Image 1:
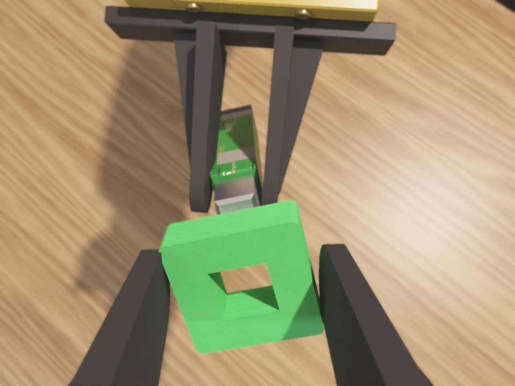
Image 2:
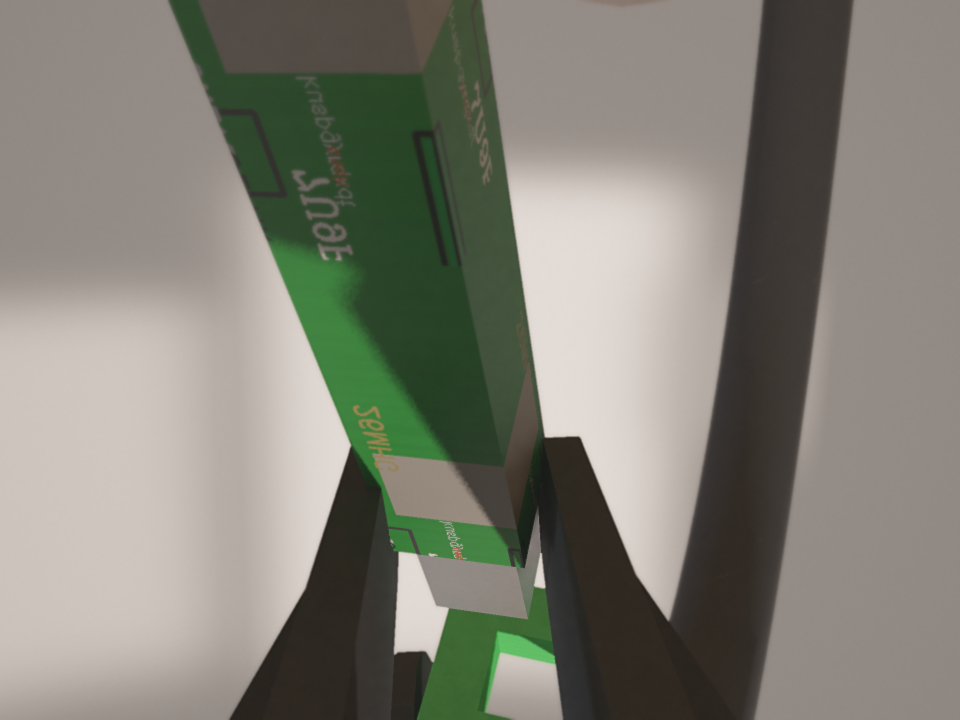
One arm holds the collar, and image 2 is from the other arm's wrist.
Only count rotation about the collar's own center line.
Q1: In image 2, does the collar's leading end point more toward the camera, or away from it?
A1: toward

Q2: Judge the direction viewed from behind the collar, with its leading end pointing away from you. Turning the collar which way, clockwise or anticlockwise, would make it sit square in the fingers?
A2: clockwise

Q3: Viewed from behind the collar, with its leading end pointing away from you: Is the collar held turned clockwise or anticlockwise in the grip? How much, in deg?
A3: anticlockwise, 13°

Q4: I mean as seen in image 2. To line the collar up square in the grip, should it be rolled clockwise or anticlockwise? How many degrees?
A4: anticlockwise, 13°

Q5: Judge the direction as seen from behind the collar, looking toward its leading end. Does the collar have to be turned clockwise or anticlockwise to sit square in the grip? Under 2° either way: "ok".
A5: clockwise
